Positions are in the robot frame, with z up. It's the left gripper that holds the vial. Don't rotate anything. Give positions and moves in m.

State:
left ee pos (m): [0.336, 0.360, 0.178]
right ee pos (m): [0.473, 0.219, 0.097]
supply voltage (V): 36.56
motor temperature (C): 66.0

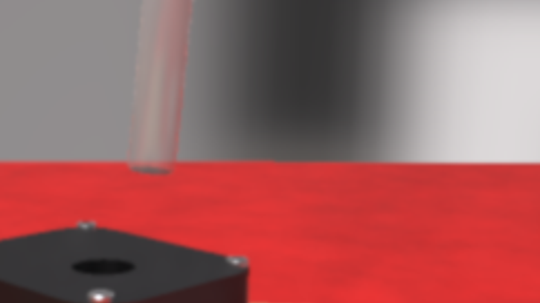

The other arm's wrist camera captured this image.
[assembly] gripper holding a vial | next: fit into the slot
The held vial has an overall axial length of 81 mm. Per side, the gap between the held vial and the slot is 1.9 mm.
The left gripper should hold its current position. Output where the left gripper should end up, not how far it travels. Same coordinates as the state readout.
[0.336, 0.360, 0.178]
